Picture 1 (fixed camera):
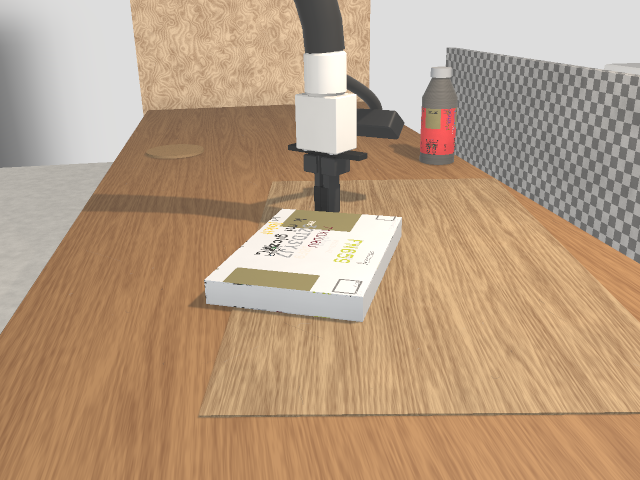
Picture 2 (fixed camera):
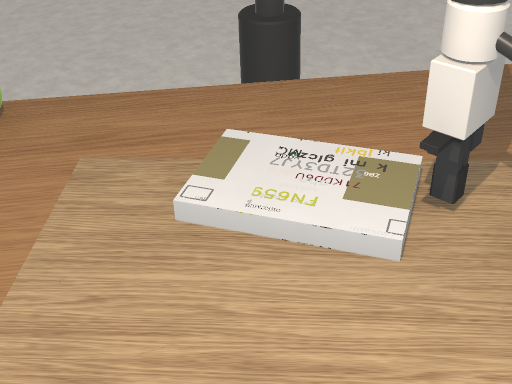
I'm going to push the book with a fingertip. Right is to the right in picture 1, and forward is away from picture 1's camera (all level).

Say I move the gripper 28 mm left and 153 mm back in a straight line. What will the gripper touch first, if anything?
The book
